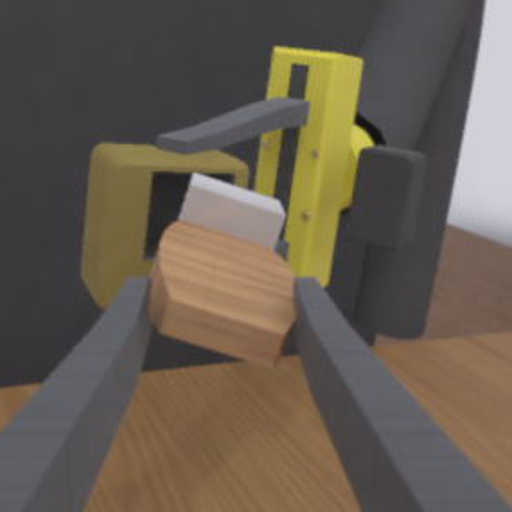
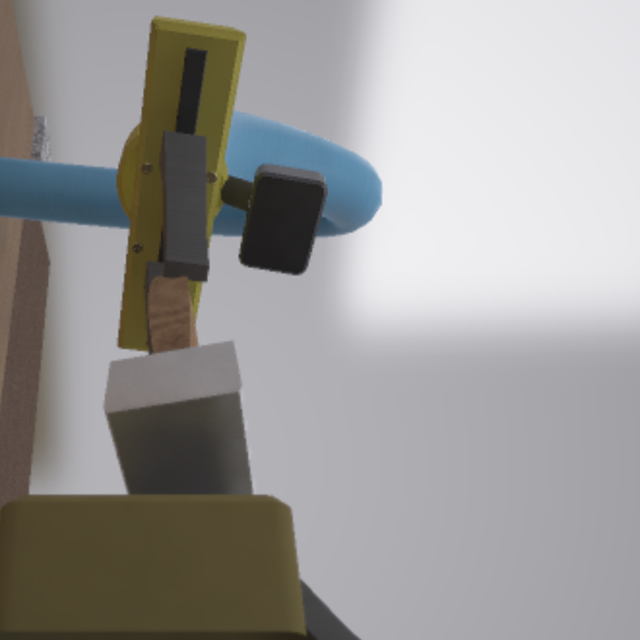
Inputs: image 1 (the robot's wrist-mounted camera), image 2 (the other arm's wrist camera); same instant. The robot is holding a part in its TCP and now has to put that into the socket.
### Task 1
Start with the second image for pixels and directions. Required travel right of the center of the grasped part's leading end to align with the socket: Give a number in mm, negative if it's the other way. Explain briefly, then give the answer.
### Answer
Tip at (183, 456), socket at (178, 536)
Gap along the axis ≈ 16.5 mm
Pushed straight in, it lands at (185, 528)
Its miss has a component of 7.2 px right
Scale that way ≈ 4.95 px/mm
Offset = 7.2 / 4.95 = 1.5 mm
So: -1.5

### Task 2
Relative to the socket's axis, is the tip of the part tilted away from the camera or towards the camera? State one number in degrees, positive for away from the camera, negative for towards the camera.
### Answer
-25

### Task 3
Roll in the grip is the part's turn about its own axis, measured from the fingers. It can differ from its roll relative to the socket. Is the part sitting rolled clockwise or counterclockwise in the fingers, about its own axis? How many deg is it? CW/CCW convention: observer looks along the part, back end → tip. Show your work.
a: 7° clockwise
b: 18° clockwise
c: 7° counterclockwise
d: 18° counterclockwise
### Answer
Across its tip, its midline runs from (121, 466) to (247, 447)
Square in the fingers, that would run from (120, 449) to (246, 463)
So it's rolled about 18° clockwise
So: b

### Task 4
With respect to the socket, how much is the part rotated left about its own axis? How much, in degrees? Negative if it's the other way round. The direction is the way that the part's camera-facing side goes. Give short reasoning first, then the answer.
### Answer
Across its tip, its midline runs from (121, 466) to (247, 447)
Matched to the socket, that would run from (119, 455) to (247, 457)
So it's rolled about 12° left
So: 12

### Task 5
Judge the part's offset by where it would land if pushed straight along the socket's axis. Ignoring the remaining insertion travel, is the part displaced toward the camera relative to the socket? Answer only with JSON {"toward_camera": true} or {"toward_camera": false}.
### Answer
{"toward_camera": true}

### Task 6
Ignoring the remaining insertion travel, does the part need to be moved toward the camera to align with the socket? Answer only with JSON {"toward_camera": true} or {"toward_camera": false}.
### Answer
{"toward_camera": false}

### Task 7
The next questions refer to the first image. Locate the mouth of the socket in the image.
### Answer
(190, 216)

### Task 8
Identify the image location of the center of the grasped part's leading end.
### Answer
(222, 227)

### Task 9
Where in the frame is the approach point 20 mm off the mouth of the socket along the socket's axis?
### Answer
(214, 234)

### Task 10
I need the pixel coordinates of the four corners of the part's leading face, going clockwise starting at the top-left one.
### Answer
(195, 174), (275, 201), (248, 278), (169, 253)

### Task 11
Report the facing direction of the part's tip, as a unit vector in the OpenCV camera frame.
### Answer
[0.00, -0.14, 0.99]

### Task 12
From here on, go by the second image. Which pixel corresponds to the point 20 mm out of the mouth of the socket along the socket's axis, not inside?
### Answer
(176, 452)

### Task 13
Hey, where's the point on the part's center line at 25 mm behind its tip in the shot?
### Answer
(181, 397)

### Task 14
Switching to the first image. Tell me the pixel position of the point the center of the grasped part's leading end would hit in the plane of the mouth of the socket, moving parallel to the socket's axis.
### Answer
(202, 213)
